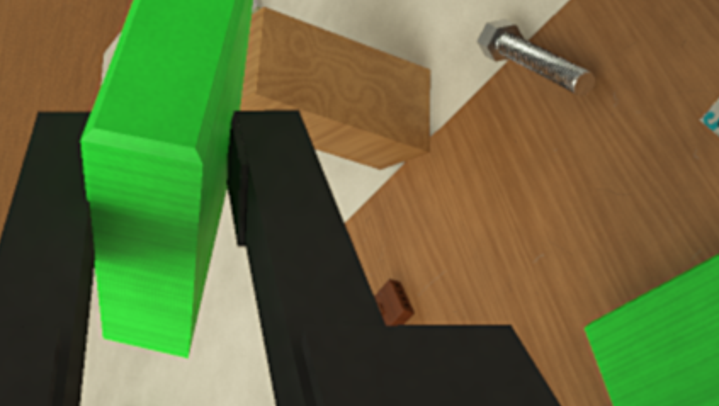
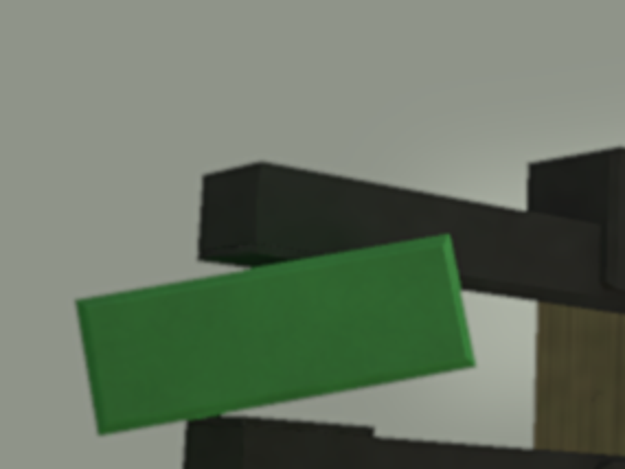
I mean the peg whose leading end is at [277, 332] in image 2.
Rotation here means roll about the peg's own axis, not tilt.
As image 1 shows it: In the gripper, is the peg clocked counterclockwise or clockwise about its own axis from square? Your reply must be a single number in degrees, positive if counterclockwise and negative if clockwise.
-14
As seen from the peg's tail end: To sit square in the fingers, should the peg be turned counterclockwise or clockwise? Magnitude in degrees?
14° counterclockwise
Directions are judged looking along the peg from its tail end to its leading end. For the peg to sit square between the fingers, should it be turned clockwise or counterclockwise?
Counterclockwise
